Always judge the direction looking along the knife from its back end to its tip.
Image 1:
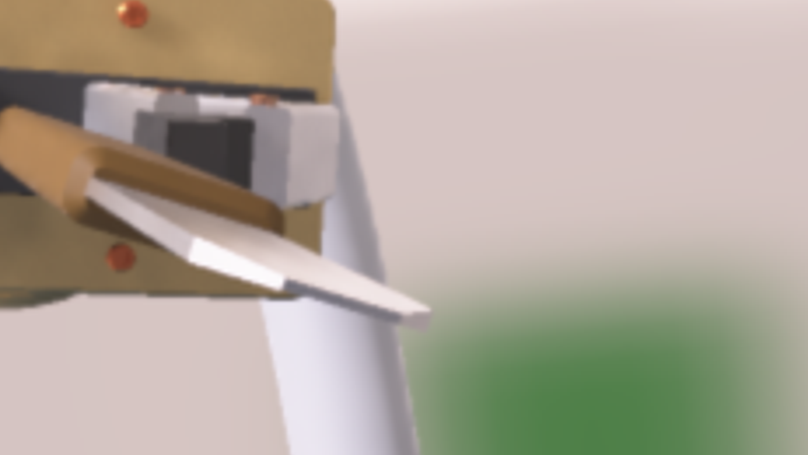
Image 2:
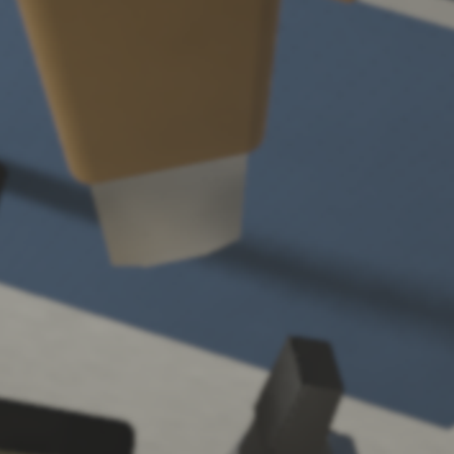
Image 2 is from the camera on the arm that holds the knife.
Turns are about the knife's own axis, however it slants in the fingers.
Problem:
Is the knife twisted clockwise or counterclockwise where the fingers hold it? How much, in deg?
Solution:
15° counterclockwise

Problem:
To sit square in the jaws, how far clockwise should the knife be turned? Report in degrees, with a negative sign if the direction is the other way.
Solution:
15

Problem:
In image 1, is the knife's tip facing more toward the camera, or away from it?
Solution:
Toward
